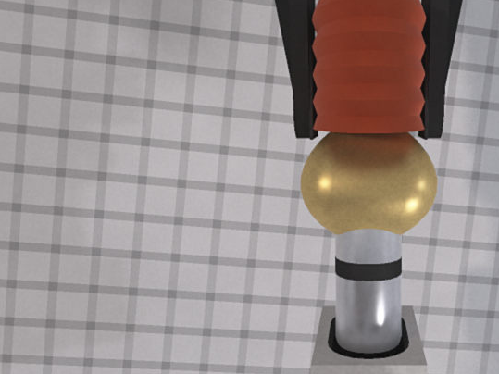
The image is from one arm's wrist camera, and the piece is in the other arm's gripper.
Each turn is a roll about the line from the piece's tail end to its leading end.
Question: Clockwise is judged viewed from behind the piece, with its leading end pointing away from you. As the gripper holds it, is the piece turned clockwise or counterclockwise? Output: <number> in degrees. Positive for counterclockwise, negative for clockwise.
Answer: 0
